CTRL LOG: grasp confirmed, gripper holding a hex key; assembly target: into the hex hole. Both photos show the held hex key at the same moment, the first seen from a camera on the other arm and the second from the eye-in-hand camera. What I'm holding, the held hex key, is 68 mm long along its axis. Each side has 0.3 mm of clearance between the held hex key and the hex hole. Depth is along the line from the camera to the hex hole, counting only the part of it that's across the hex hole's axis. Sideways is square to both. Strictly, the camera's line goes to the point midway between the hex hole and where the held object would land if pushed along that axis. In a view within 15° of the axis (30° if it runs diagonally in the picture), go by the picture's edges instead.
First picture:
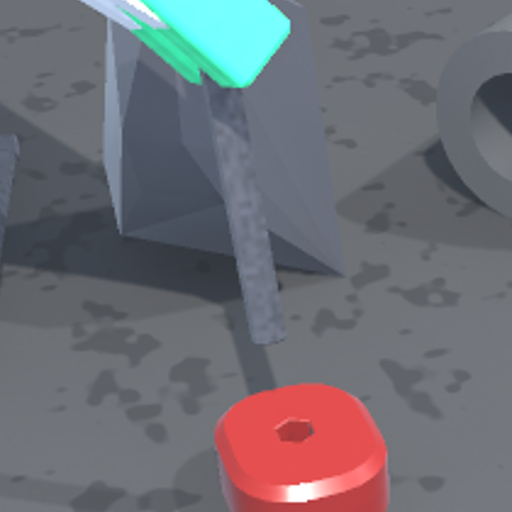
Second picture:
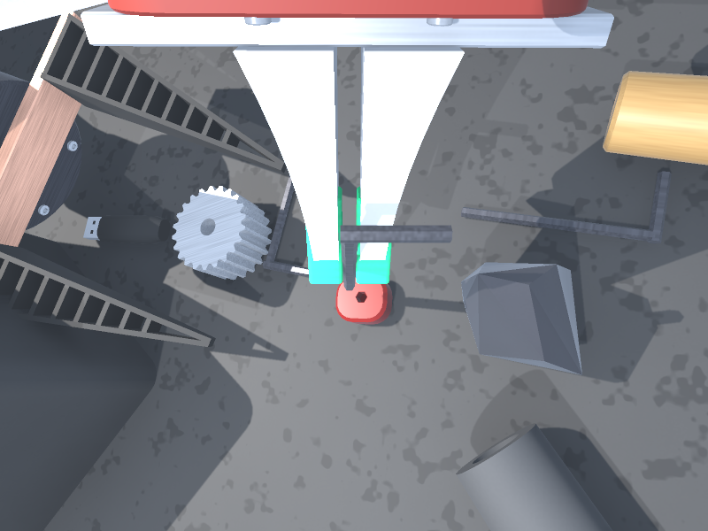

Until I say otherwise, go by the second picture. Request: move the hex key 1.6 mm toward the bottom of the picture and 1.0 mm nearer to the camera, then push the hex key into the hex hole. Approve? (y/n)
No. Tilt the hex key's back end 9° toward the bottom of the picture and 19° further from the camera, pivoting on its leading end. Roll it 4° clockwise, as seen from its back end. Then make that move, and guide it straight in.
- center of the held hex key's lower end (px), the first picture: (269, 341)
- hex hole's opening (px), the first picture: (294, 430)
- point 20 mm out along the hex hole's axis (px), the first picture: (280, 285)
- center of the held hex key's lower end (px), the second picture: (349, 286)
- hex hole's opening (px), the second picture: (361, 296)
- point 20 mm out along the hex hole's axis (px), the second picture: (342, 287)
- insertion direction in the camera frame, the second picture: [0.34, 0.23, 0.91]
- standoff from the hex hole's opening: 13.3 mm
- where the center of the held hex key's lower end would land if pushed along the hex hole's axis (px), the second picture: (361, 292)
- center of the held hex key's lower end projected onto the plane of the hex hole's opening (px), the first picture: (279, 434)

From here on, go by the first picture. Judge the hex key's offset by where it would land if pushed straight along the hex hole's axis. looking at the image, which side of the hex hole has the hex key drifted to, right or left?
left

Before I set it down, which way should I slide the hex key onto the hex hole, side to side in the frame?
Right
